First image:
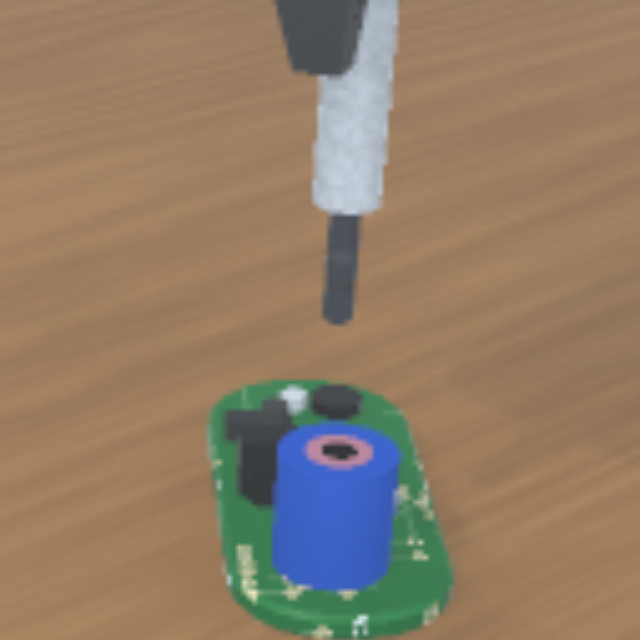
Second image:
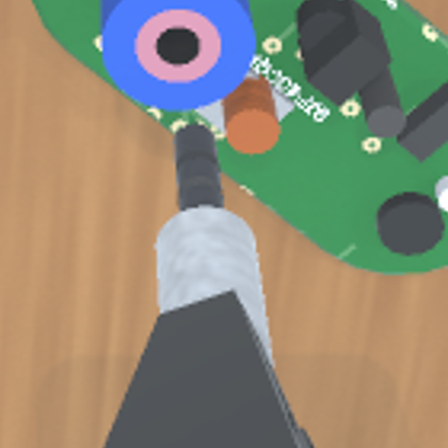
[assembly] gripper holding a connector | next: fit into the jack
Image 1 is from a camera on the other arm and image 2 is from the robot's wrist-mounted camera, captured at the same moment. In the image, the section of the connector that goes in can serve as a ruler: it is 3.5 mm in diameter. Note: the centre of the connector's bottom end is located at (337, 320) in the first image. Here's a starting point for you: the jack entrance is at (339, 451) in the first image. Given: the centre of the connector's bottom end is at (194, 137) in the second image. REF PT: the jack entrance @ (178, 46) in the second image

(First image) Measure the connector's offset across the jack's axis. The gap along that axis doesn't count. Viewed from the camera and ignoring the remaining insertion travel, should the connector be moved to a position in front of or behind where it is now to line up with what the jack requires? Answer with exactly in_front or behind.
behind

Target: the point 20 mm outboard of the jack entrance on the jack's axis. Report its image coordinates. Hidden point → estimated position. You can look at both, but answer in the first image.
(352, 293)

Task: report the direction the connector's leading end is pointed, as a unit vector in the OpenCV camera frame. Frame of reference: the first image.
[-0.03, 0.81, 0.58]

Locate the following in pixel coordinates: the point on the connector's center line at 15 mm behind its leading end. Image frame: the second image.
(206, 255)

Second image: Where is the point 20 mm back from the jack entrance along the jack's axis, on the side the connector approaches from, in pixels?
(190, 176)

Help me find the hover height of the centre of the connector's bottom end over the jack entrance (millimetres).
17.1 mm

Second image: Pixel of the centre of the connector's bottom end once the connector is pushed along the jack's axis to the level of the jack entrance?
(183, 30)

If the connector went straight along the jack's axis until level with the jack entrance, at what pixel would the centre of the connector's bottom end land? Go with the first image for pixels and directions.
(326, 454)

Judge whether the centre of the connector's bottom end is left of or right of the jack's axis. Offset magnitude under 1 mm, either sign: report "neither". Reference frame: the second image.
neither
